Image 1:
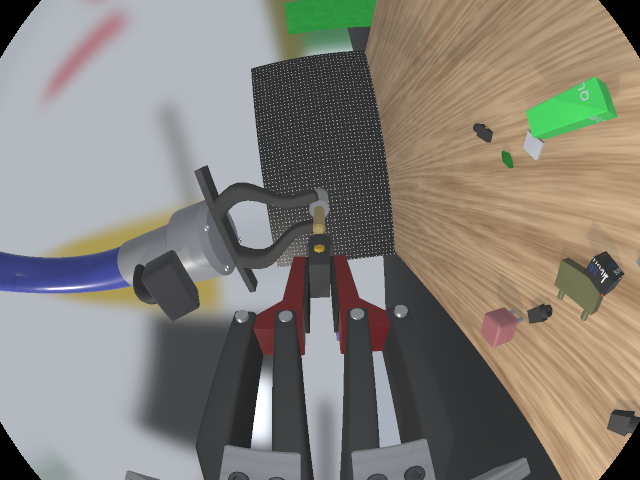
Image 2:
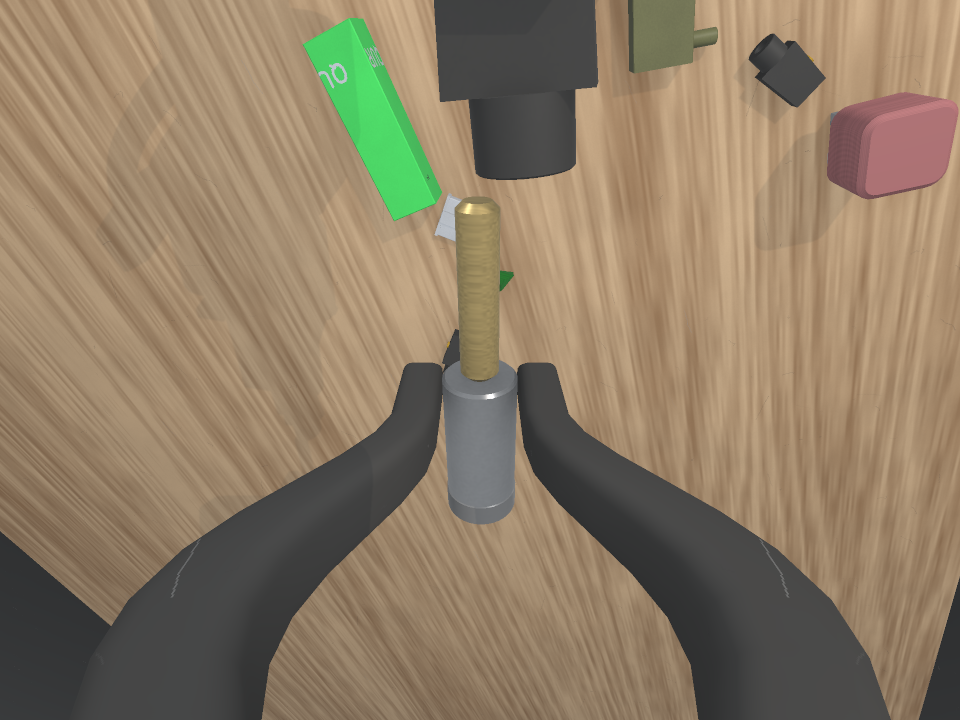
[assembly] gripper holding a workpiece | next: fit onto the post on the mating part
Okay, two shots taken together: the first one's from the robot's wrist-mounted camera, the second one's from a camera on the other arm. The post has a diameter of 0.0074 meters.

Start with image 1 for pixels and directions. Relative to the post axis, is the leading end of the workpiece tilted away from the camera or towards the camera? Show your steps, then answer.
Leading end at [320, 245]
30 mm back along its center line: [319, 272]
If it were straight, that would be at [320, 277]
The difference has a component of 4.4 px towards the camera
At about 1.69 px/mm, that's 4.4 / 1.69 = 2.6 mm
Its tail end leans asin(2.6 / 30) = 5° that way, so its leading end points away from the camera
So: away
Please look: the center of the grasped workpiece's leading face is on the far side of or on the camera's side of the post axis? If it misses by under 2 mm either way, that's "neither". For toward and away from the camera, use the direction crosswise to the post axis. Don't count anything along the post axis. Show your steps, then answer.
Image 1: leading end at [320, 245], post at [319, 230]
Image 2: leading end at [525, 169], post at [477, 200]
Let g be the gap along the axis, d the offset away from image 1's camera, and s the offset to the right in image 1
s ≈ 0.5 mm
In image 1 it looks 8.8 mm out along the axis: 0.44 g + 0.9 d = 8.8
In image 2 it looks 4.4 mm out along the axis: 0.97 g - 0.06 d + 0.23 s = 4.4
Solving: g = 4.9 mm, d = 7.4 mm
So: far side
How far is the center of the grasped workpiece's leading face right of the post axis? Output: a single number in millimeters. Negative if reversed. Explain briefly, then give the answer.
Leading end at [320, 245], post at [319, 230]
Gap along the axis ≈ 4.8 mm
Pushed straight on, it lands at [320, 241]
Its miss has a component of 0.9 px right
Scale that way ≈ 1.69 px/mm
Offset = 0.9 / 1.69 = 0.5 mm
So: +0.5
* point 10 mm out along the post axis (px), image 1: [319, 238]
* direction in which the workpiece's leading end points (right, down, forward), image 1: [0.00, -0.40, 0.92]
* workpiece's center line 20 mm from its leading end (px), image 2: [517, 10]
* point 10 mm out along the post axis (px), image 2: [476, 131]
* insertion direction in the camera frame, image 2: [0.01, 0.85, 0.52]
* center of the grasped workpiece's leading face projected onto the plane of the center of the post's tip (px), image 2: [524, 201]
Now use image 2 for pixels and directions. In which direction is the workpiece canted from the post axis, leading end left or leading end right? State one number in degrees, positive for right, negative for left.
+5
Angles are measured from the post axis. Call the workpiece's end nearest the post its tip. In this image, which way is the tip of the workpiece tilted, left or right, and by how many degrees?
Right, 5 degrees
